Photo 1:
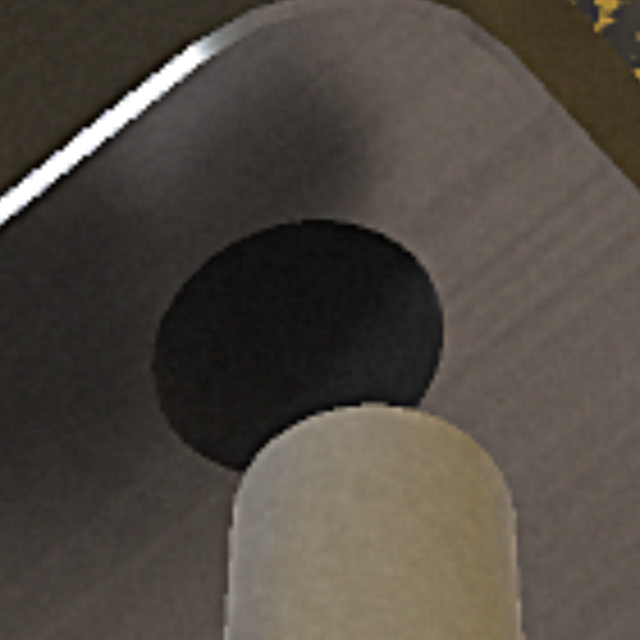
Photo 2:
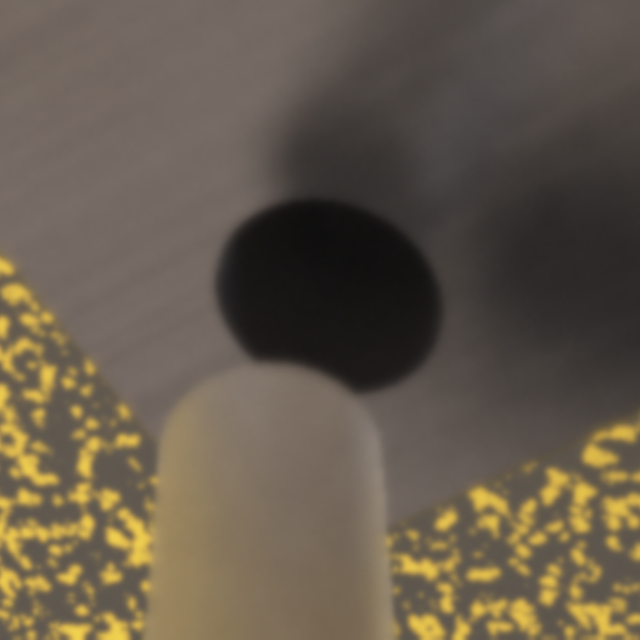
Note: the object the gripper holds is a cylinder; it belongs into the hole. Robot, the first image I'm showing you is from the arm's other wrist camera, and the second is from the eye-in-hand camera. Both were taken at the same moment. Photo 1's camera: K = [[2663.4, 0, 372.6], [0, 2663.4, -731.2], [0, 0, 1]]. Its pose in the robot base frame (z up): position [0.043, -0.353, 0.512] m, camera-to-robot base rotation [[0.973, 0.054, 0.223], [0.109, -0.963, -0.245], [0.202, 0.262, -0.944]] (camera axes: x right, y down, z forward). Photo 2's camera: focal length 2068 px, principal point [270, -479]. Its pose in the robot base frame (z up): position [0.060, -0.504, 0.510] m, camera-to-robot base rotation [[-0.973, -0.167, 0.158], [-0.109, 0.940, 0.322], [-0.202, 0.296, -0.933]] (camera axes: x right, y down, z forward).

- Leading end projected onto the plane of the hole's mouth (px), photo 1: [326, 332]
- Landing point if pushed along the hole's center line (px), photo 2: [306, 306]
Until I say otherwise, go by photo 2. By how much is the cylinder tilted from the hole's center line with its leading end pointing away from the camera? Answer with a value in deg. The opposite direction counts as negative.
4
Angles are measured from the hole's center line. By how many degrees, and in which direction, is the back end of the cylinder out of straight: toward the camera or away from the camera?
4°, toward the camera
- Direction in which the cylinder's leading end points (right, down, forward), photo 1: [0.00, -0.29, 0.96]
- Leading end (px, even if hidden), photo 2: [270, 434]
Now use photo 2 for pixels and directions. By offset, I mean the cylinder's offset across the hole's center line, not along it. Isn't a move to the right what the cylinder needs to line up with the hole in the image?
Yes
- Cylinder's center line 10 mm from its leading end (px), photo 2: [269, 587]
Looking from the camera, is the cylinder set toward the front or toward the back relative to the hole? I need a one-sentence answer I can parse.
It is set toward the back.
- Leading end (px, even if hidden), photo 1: [373, 494]
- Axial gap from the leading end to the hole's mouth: 10.1 mm
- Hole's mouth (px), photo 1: [299, 349]
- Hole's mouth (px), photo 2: [327, 298]
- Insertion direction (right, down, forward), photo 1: [-0.20, -0.26, 0.94]
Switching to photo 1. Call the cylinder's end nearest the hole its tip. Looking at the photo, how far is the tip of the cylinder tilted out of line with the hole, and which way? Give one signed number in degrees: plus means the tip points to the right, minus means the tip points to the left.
12°
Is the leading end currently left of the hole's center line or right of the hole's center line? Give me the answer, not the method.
Right
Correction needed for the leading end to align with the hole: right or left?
Left
